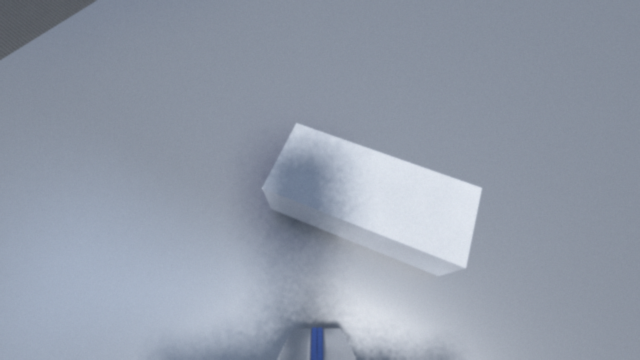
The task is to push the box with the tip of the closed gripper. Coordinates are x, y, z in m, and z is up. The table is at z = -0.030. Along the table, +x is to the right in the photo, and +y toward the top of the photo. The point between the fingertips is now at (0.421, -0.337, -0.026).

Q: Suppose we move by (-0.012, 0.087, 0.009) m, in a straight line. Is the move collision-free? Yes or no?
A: No

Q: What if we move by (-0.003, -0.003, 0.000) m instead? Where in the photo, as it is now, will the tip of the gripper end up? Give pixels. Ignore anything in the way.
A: (308, 342)

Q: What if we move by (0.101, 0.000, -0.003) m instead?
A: (574, 334)
